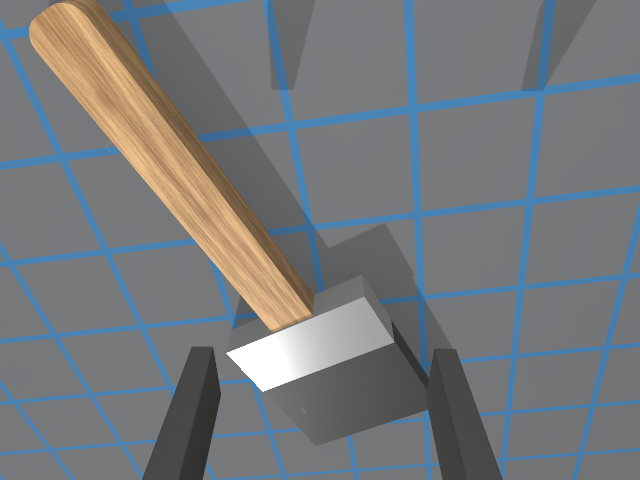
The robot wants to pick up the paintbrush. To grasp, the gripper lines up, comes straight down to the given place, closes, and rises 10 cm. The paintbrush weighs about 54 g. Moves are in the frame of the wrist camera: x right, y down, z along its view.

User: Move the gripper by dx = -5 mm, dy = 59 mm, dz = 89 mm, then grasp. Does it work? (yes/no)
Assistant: no

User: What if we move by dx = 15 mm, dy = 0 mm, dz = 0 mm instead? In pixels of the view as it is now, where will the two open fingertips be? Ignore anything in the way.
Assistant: (266, 372) and (478, 374)

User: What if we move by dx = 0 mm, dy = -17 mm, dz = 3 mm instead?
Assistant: (219, 316) and (427, 318)

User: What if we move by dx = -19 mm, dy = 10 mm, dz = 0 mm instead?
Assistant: (154, 403) and (366, 405)
